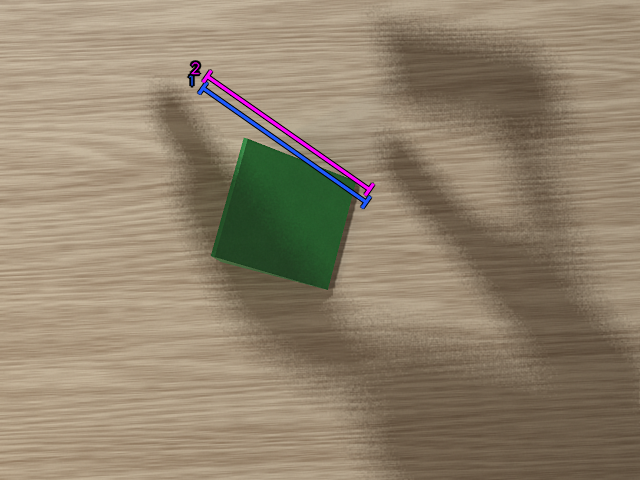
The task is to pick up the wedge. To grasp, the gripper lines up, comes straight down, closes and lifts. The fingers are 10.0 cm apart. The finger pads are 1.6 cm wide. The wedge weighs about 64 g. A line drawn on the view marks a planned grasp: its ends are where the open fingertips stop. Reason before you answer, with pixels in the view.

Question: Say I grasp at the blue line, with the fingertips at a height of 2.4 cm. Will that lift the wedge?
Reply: Open fingertips: (203, 88) and (366, 202)
Way in: clear.
The fingers overlap it by 1.0 cm from their tips.
They meet a corner or a slope.
That's too steep for friction to hold.
Answer: No
